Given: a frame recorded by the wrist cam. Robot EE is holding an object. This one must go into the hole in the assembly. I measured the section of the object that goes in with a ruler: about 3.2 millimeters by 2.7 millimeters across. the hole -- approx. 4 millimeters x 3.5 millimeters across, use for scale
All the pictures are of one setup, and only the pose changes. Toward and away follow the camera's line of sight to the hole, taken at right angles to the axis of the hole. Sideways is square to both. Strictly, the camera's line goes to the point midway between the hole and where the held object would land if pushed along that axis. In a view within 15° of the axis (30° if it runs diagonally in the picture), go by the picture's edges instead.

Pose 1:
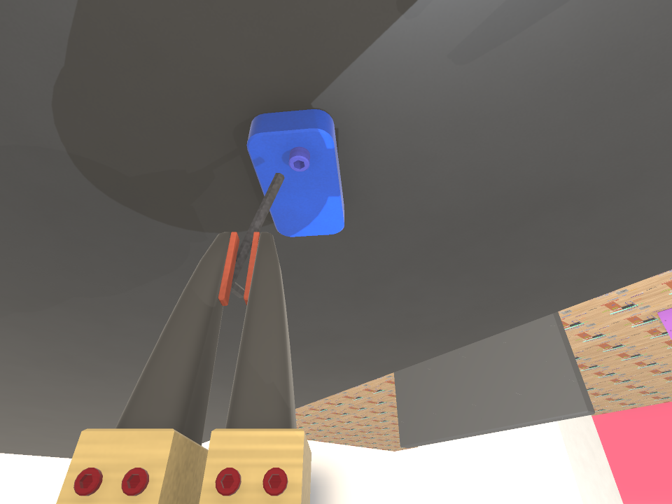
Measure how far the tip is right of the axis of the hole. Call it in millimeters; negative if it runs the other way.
-5.5
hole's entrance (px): (299, 164)
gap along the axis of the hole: 7.3 mm

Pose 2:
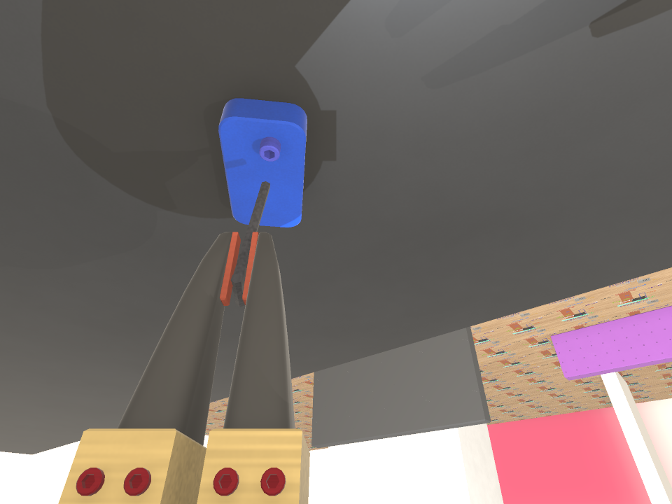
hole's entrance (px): (269, 154)
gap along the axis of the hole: 9.7 mm

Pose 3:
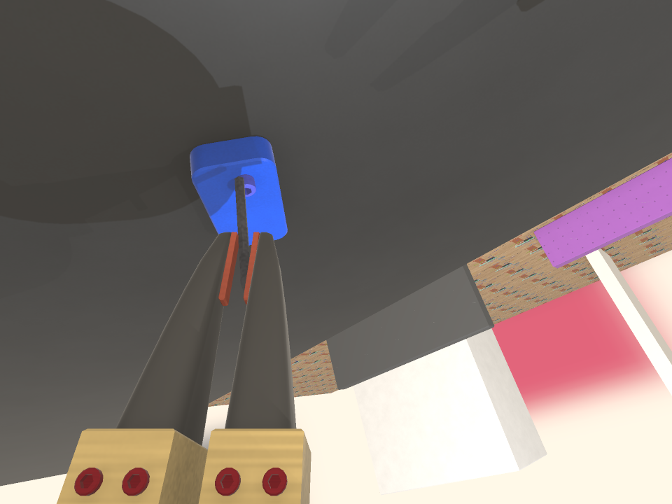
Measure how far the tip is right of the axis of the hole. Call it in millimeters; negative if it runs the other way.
-1.6
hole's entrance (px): (246, 191)
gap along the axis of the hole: 2.6 mm

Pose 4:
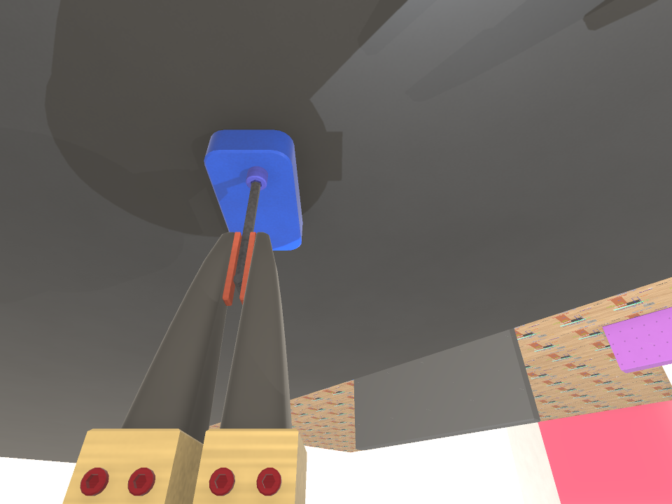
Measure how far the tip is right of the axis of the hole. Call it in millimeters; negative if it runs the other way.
0.0
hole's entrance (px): (256, 184)
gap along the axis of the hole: 0.2 mm

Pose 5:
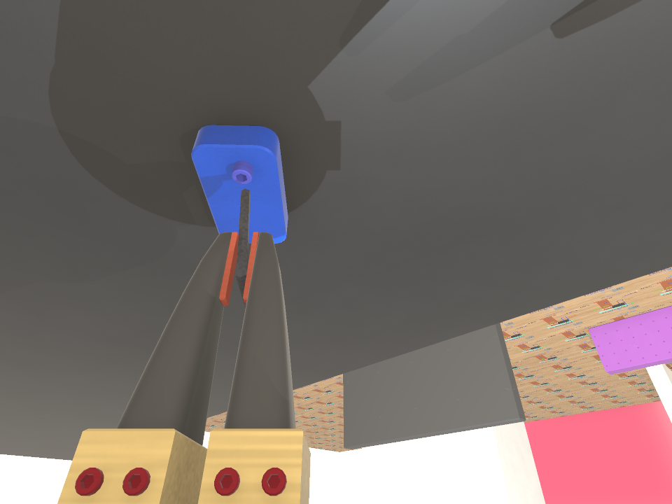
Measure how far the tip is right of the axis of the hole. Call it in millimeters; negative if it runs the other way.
2.2
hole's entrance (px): (241, 177)
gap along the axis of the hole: 5.9 mm

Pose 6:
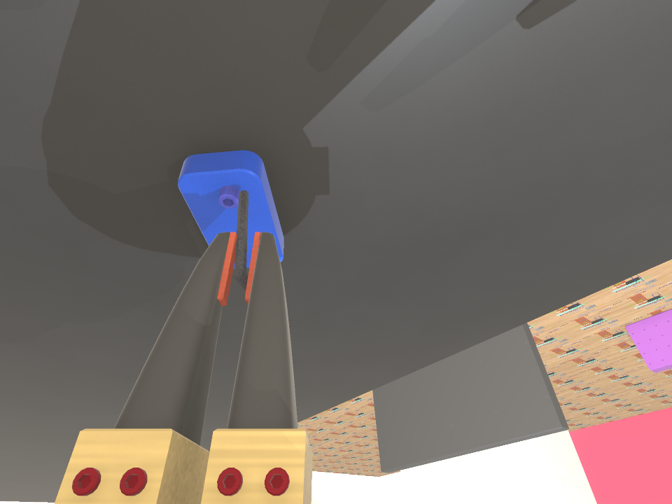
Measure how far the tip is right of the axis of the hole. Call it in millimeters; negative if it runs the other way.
4.5
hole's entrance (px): (228, 202)
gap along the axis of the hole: 0.3 mm

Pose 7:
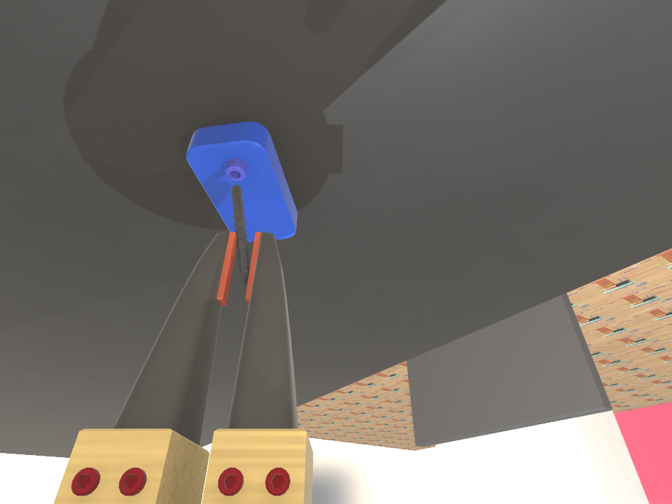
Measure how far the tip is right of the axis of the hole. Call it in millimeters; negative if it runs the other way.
1.2
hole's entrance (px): (235, 174)
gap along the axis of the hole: 8.3 mm

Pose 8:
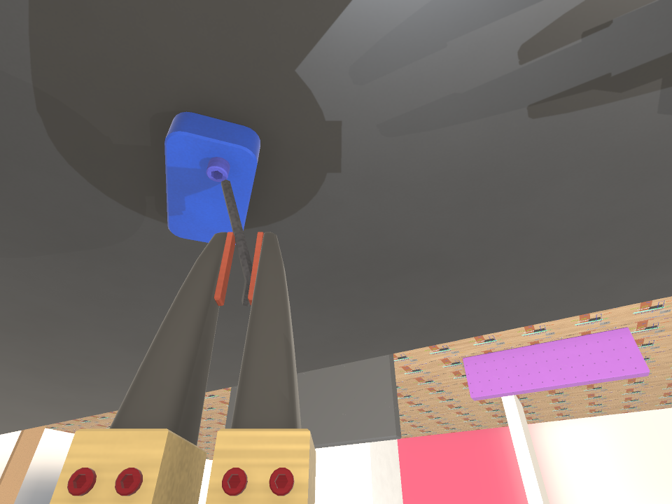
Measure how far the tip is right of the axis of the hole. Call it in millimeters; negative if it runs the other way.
3.1
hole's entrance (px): (216, 175)
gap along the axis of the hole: 1.9 mm
